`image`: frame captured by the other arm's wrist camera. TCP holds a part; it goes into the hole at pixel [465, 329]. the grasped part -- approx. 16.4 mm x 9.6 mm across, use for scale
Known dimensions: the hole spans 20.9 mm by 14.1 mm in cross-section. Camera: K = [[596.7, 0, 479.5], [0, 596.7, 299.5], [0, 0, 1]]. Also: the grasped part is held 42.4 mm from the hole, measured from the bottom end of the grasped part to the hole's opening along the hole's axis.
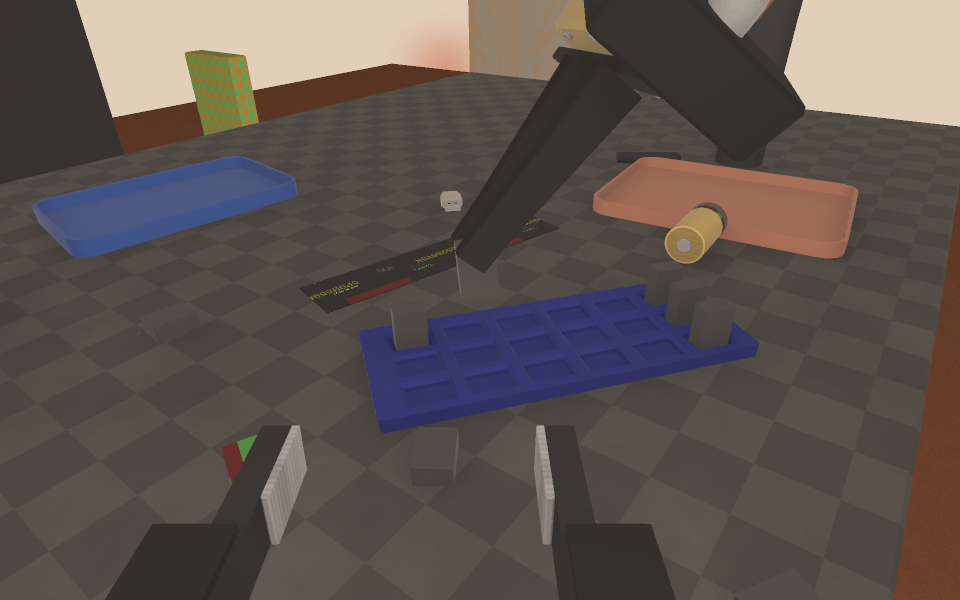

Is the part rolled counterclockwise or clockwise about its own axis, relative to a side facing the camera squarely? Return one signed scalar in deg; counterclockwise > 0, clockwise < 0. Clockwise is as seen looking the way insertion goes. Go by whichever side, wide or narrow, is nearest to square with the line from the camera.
6

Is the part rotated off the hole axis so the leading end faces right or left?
right

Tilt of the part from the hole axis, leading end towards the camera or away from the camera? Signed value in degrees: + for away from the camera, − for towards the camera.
-4

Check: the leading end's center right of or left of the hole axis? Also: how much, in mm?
right, 7.0 mm

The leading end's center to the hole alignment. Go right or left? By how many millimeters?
left, 7.0 mm

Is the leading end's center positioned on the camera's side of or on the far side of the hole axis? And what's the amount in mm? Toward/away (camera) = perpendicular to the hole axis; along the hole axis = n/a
camera's side, 34.9 mm

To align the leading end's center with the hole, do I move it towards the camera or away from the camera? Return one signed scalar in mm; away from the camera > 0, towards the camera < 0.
34.9

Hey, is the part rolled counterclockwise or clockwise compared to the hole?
clockwise

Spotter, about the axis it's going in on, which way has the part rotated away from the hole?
Clockwise

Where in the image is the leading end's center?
(479,290)

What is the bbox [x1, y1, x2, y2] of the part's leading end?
[459, 283, 499, 297]

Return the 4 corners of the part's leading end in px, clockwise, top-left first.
(459,288), (495,283), (499,292), (461,297)

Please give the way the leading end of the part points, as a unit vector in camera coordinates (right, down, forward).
[0.09, 0.89, 0.44]

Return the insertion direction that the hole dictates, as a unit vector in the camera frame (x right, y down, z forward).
[0.01, 0.87, 0.50]

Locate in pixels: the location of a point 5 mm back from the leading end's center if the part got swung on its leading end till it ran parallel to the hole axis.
(479,280)

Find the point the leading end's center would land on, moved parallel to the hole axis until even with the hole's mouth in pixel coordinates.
(480,369)
